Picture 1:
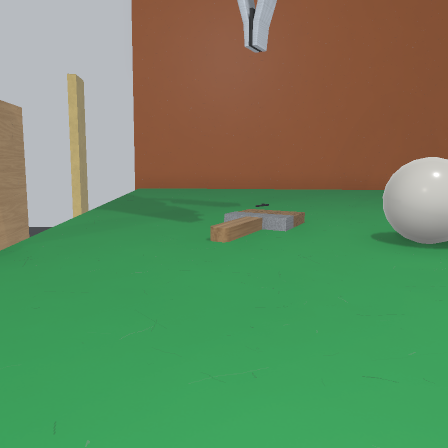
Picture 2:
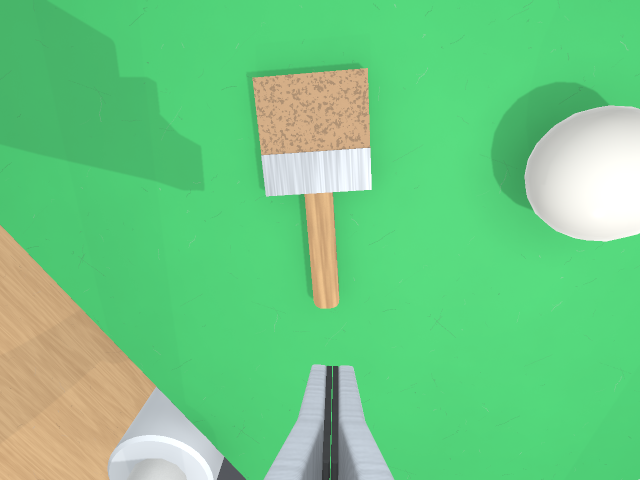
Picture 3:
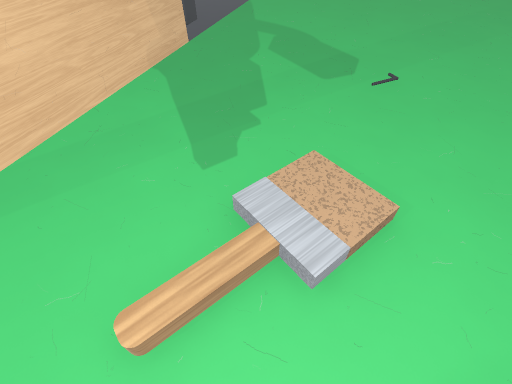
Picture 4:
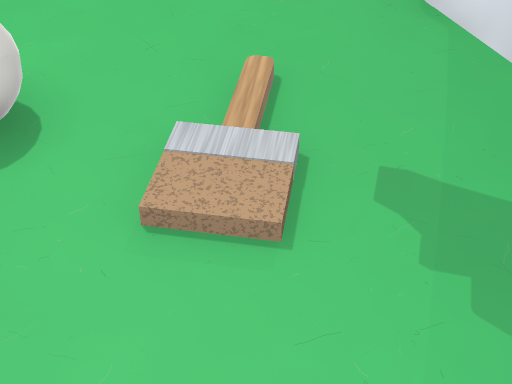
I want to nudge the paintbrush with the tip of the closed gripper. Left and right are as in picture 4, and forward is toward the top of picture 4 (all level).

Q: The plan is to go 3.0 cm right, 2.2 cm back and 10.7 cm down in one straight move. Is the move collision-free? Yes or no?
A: Yes
